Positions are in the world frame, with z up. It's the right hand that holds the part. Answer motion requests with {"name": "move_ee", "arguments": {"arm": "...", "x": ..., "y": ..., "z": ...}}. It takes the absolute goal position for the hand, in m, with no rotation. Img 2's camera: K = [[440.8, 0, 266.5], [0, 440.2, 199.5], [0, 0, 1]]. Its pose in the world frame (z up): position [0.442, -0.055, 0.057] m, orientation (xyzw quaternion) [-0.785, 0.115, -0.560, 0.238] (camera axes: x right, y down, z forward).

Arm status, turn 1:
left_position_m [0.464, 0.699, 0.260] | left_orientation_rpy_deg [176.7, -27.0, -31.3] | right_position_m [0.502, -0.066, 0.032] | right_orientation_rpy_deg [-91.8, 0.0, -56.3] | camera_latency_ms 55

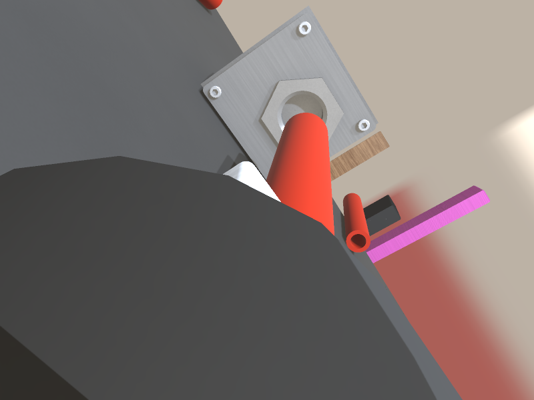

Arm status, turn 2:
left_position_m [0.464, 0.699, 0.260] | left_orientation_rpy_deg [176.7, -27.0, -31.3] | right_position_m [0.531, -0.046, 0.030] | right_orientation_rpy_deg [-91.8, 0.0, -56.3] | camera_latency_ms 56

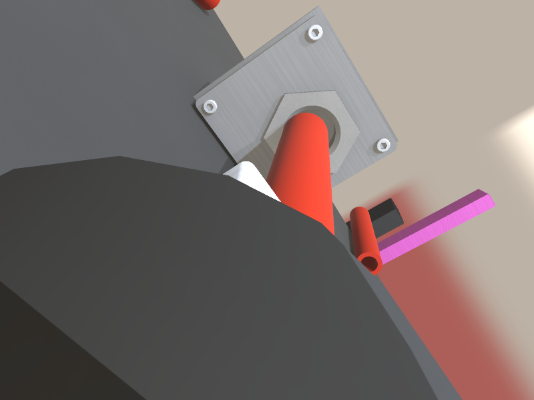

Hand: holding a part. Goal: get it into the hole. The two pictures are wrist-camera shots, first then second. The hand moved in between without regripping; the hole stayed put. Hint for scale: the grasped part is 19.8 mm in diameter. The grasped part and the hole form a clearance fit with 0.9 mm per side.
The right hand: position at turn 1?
[0.502, -0.066, 0.032]
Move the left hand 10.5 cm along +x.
{"name": "move_ee", "arguments": {"arm": "left", "x": 0.569, "y": 0.699, "z": 0.260}}
